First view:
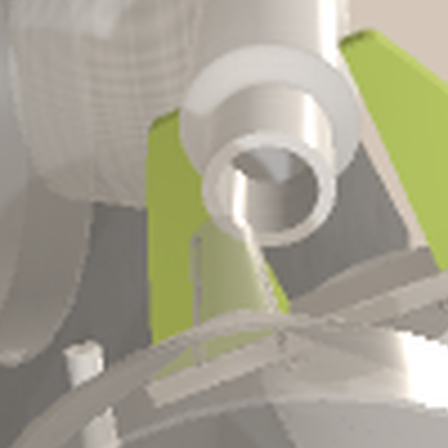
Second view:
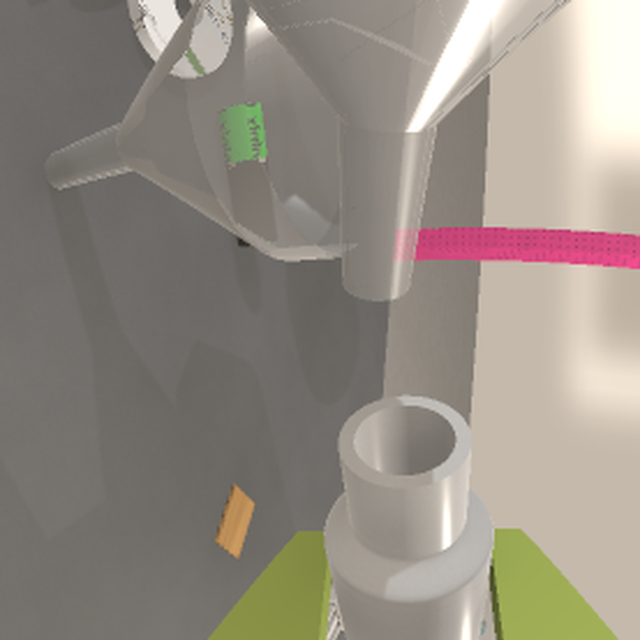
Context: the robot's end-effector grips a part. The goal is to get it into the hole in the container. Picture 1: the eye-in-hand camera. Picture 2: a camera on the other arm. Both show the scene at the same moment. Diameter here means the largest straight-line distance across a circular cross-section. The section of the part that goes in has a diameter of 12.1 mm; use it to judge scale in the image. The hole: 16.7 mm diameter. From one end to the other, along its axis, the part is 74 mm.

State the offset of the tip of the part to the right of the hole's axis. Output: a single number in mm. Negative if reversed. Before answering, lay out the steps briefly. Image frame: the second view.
Tip at [376, 282], hole at [404, 438]
Gap along the axis ≈ 24.8 mm
Pushed straight in, it lands at [385, 409]
Its miss has a component of 18.1 px to the left
Scale that way ≈ 6.0 px/mm
Offset = 18.1 / 6.0 = 3.0 mm
=> -3.0
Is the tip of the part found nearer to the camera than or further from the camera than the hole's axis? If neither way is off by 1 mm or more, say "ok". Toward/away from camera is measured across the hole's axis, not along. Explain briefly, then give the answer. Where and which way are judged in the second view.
The second view: tip at [376, 282], hole at [404, 438]
The first view: tip at [224, 243], hole at [268, 190]
Let g be the gap along the axis, d the offset away from the second view's camera, and s the offset to the right in the second view
s ≈ -3.0 mm
In the second view it looks 23.1 mm out along the axis: 0.73 g + 0.69 d + 0.01 s = 23.1
In the first view it looks 7.9 mm out along the axis: 0.49 g - 0.76 d - 0.42 s = 7.9
Solving: g = 24.8 mm, d = 7.3 mm
=> Further
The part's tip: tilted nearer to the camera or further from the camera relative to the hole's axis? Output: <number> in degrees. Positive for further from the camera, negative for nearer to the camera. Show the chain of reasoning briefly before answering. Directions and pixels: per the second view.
Tip at [376, 282]
30 mm back along its center line: [390, 83]
If it were straight, that would be at [362, 81]
The difference has a component of 2.4 px nearer to the camera
At about 1.35 px/mm, that's 2.4 / 1.35 = 1.8 mm
Its tail end leans asin(1.8 / 30) = 3° that way, so its tip points further from the camera
=> 3
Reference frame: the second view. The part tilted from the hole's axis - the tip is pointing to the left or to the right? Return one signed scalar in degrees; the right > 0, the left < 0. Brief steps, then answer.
Tip at [376, 282]
30 mm back along its center line: [390, 83]
If it were straight, that would be at [362, 81]
The difference has a component of 27.6 px to the right
At about 8.42 px/mm, that's 27.6 / 8.42 = 3.3 mm
Its tail end leans asin(3.3 / 30) = 6° that way, so its tip points to the left
=> -6
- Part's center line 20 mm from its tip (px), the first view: [236, 323]
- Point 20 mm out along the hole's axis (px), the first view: [267, 255]
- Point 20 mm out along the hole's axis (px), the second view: [400, 336]
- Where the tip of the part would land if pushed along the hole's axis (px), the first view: [230, 163]
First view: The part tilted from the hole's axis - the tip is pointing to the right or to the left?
Left
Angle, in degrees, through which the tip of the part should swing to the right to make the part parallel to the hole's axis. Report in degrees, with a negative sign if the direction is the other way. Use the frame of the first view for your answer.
7
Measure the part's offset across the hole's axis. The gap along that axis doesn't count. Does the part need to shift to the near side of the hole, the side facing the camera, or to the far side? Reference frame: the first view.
far
